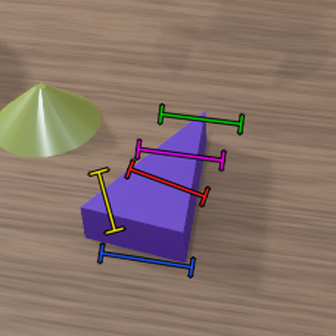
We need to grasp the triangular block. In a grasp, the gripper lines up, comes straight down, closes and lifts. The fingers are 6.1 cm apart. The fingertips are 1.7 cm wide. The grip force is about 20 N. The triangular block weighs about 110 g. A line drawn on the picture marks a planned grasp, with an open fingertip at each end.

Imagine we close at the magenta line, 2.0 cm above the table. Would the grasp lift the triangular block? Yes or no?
Yes
